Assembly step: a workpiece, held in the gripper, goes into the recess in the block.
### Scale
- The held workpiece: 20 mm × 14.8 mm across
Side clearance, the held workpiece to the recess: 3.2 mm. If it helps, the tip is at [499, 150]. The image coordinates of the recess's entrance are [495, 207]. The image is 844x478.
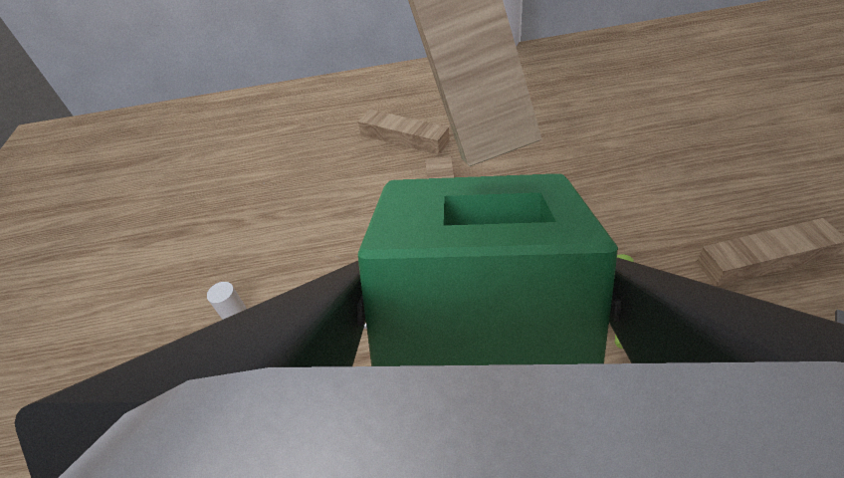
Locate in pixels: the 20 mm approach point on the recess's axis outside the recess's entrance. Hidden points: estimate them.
[496, 128]
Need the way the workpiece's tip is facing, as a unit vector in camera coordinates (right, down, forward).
[0.34, 0.90, 0.29]
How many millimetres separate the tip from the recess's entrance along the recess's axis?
11 mm
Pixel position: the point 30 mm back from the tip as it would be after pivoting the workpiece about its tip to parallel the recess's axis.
[500, 31]
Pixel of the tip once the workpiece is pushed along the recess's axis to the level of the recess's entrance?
[499, 189]
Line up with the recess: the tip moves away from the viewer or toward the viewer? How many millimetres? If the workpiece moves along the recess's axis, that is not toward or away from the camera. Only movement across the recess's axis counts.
Toward, 15 mm
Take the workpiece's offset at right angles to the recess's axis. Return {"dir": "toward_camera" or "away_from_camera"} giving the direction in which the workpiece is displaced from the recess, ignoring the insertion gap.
{"dir": "away_from_camera"}
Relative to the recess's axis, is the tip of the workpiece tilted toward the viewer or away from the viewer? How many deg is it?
Toward, 4 deg
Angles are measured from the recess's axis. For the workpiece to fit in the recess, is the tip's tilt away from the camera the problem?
No
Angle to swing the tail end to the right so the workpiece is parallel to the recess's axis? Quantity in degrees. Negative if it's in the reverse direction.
17
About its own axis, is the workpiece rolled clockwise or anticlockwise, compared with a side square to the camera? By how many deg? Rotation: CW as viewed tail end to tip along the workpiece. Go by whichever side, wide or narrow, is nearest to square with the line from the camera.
Anticlockwise, 9 deg
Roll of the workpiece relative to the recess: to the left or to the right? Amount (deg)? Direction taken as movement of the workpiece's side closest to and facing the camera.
Right, 7 deg
